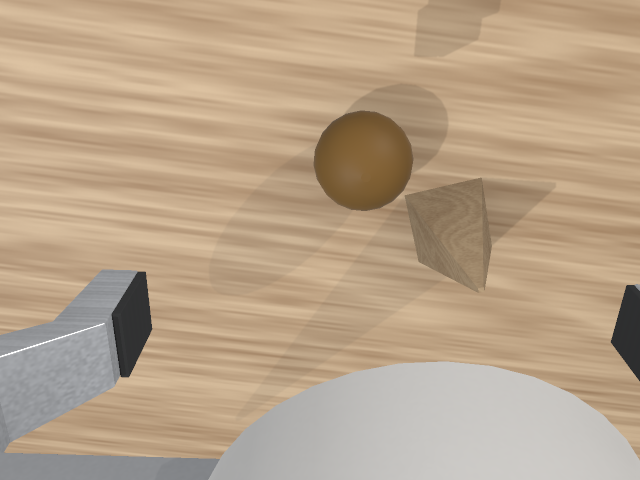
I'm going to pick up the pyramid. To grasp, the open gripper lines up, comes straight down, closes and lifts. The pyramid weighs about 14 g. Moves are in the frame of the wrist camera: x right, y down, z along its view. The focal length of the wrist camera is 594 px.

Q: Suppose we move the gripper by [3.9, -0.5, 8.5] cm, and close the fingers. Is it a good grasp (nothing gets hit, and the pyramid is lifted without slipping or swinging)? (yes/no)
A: yes

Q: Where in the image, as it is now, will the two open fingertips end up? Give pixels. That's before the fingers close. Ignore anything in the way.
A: [323, 264] and [606, 271]

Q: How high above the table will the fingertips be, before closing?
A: 4.7 cm
